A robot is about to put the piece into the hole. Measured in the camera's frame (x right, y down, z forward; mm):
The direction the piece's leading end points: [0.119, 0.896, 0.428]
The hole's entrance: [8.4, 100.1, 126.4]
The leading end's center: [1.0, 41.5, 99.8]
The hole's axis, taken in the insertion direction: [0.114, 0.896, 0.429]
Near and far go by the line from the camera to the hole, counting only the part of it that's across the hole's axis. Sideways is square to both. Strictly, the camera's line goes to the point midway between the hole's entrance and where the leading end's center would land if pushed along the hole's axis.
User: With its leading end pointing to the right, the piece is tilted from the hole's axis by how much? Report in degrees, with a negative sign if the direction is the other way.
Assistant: 0

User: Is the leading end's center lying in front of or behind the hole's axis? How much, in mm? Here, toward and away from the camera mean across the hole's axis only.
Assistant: Behind, 1.3 mm

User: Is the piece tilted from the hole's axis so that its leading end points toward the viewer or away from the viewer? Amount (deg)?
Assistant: 0 degrees
